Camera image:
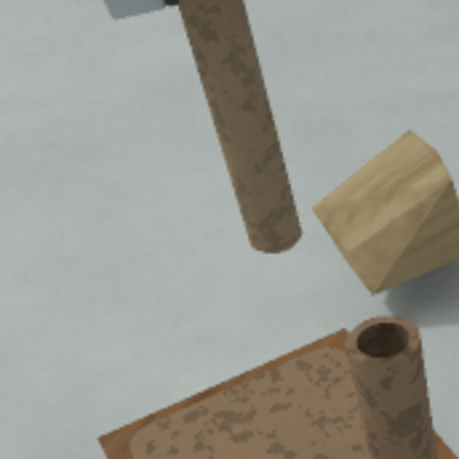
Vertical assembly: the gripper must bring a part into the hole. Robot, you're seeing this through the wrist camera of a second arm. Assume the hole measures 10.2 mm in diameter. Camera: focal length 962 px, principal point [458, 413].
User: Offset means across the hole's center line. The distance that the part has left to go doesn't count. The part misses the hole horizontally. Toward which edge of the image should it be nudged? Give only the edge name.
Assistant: right

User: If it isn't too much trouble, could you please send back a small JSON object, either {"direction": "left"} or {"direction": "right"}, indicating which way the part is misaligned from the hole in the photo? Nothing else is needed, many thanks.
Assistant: {"direction": "left"}

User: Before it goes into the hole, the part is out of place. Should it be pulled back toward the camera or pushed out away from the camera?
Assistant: Pulled back

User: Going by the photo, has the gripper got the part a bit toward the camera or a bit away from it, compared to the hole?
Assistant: A bit away from the camera, 4.6 mm.
